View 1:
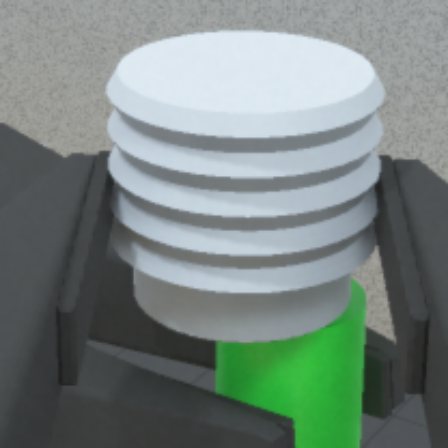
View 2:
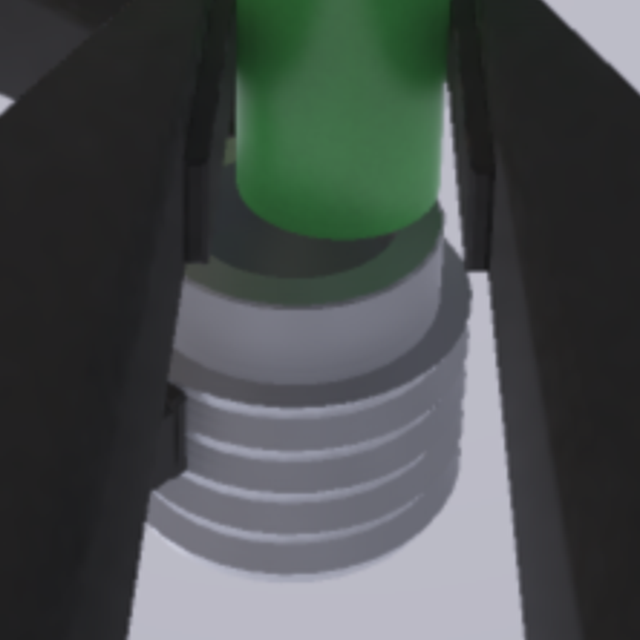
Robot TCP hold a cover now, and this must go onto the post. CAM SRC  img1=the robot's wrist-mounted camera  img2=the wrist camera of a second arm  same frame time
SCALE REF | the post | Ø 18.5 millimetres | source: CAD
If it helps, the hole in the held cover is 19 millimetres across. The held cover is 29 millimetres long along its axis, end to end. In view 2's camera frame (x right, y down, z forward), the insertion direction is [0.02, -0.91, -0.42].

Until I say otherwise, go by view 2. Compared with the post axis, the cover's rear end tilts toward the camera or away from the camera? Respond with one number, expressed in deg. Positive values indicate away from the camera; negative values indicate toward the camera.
0

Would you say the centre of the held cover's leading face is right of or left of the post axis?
left

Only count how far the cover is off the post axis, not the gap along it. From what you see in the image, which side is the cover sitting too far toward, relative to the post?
The left

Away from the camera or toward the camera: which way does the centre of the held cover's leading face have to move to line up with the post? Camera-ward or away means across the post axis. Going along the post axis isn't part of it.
away

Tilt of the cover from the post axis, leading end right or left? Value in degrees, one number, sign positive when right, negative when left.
0

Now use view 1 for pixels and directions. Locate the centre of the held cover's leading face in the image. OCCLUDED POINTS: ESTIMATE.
(242,290)

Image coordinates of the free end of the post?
(291,294)

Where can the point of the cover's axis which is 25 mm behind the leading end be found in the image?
(244,100)

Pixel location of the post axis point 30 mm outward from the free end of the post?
(297,63)

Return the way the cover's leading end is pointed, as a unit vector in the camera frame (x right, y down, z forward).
[0.00, 0.94, 0.33]

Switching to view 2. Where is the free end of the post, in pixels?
(338,178)

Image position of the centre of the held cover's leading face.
(293,212)

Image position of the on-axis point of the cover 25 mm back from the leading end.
(288,431)

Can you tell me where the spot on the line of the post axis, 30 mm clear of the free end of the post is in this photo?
(332,436)

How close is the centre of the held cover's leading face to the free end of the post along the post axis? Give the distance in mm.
0.5 mm

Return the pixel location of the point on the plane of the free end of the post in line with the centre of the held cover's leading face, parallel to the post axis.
(293,207)

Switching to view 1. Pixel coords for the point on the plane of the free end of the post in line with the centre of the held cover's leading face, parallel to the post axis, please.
(242,294)
